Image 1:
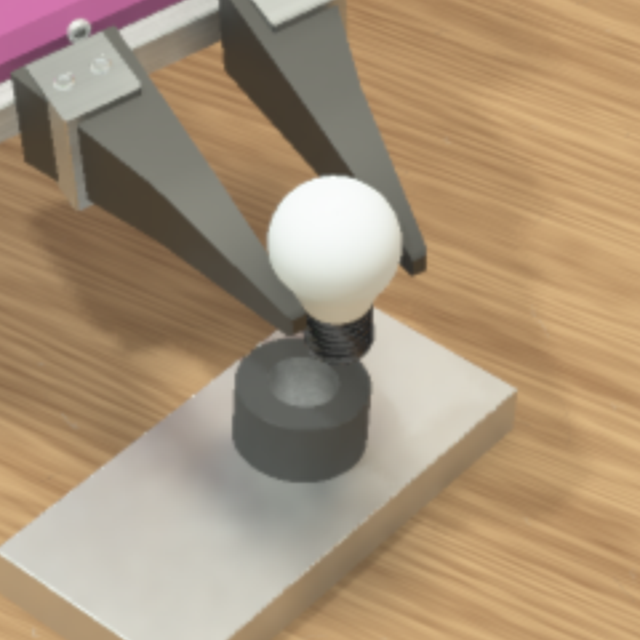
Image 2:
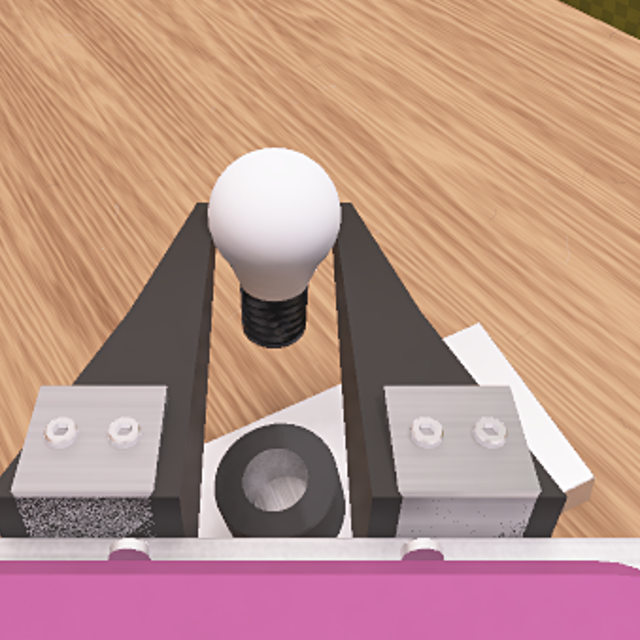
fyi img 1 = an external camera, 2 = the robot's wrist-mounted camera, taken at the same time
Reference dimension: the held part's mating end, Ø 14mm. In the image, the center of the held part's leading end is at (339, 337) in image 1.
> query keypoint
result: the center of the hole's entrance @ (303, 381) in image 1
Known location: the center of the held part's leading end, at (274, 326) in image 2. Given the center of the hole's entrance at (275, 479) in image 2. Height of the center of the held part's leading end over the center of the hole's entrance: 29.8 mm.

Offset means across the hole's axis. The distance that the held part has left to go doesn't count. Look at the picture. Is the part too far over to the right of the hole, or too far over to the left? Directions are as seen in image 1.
right
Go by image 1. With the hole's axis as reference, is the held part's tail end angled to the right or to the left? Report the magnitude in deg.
left, 4°
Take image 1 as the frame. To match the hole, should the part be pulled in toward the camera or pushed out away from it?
Pushed out
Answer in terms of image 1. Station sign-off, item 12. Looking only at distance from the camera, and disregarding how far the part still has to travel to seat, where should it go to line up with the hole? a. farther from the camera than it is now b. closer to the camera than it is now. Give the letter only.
a
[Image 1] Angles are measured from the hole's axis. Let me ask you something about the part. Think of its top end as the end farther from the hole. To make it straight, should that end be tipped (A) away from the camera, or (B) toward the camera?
A
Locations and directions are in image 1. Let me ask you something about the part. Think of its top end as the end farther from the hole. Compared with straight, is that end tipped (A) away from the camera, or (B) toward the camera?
B
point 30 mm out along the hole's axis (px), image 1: (311, 270)
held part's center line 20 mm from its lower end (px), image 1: (336, 274)
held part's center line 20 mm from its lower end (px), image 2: (274, 253)
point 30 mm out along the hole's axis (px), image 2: (248, 408)
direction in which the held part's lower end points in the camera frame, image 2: [0.00, 0.77, 0.64]
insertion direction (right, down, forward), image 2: [0.18, 0.67, 0.72]
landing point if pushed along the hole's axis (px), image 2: (295, 400)
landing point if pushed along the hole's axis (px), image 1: (330, 449)
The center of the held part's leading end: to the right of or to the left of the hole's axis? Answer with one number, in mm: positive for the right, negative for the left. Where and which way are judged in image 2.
10.2
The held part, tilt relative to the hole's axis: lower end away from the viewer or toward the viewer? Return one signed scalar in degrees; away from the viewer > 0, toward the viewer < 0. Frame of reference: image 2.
-5
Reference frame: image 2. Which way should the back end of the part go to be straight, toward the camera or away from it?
Toward the camera, by 5°.
